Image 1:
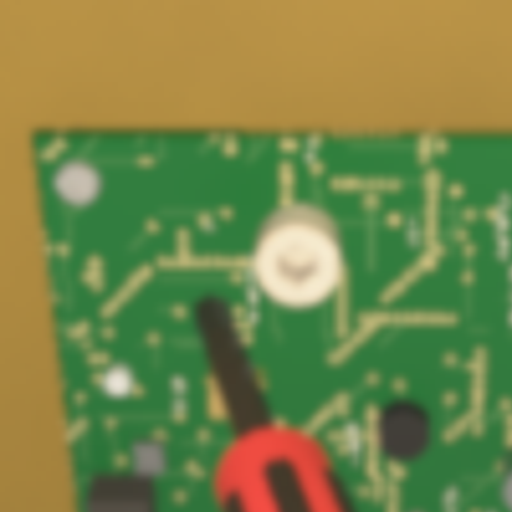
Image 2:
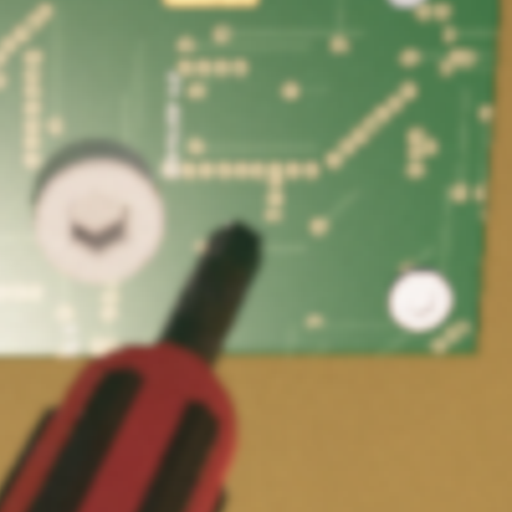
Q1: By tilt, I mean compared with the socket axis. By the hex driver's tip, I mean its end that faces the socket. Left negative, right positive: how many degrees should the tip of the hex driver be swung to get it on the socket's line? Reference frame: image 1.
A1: 13°
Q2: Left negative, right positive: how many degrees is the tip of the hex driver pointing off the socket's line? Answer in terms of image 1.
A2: -13°
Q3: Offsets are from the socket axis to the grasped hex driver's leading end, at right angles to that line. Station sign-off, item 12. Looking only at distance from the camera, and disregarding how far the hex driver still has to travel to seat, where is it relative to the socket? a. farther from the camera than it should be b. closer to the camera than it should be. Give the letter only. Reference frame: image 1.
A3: a
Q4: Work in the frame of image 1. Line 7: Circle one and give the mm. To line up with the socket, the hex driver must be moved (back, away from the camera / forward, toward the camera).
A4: Forward, toward the camera, 3 mm
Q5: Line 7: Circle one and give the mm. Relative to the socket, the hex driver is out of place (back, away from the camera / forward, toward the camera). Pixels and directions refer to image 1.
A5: Back, away from the camera, 3 mm
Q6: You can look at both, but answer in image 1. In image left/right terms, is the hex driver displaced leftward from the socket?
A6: Yes
